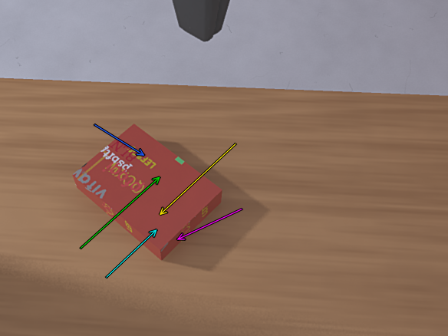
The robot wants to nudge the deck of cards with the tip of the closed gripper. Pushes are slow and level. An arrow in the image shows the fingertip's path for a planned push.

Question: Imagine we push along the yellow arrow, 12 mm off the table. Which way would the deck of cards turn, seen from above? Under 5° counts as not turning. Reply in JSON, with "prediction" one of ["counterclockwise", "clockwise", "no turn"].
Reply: {"prediction": "clockwise"}
